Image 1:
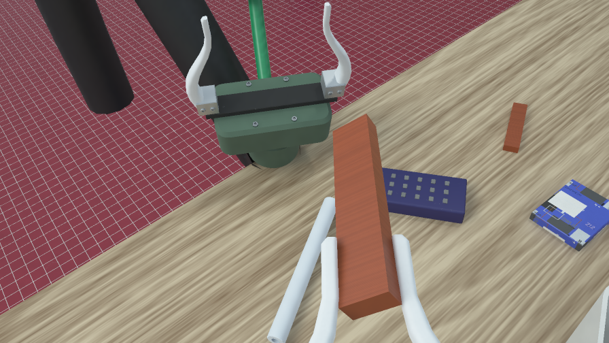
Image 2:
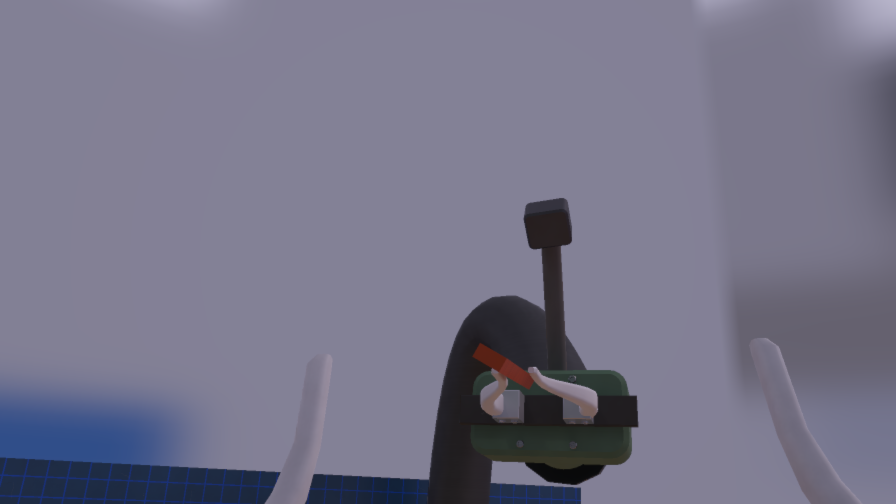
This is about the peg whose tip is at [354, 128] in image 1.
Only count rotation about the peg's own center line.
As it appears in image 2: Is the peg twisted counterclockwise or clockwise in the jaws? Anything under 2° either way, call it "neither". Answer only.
Clockwise
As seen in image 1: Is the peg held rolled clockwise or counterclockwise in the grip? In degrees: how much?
Counterclockwise, 30°
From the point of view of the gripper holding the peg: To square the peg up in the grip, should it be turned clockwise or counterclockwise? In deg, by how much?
Clockwise, 30°
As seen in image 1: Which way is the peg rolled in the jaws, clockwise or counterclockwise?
Counterclockwise
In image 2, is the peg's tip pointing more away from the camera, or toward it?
Toward
